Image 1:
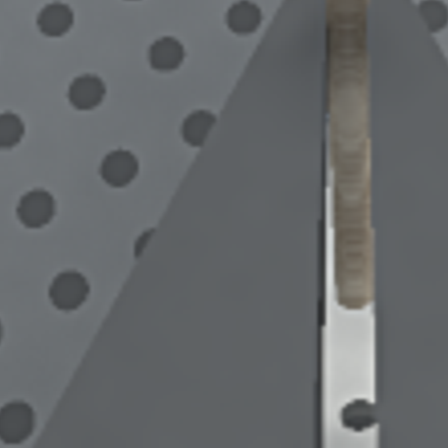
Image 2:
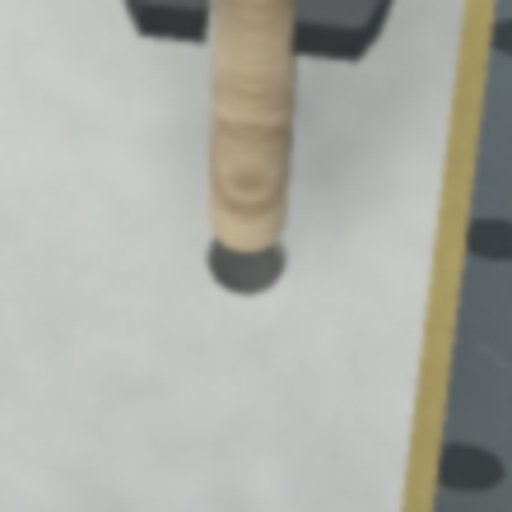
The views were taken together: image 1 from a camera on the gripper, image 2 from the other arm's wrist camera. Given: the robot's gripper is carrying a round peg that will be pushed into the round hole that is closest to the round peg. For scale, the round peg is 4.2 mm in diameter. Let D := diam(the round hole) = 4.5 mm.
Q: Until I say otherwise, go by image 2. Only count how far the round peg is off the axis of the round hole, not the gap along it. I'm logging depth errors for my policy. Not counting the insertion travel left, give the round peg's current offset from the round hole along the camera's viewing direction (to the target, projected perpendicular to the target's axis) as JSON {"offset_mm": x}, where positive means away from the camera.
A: {"offset_mm": -3.0}
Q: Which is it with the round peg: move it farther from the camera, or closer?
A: Move it farther from the camera, 3.0 mm.
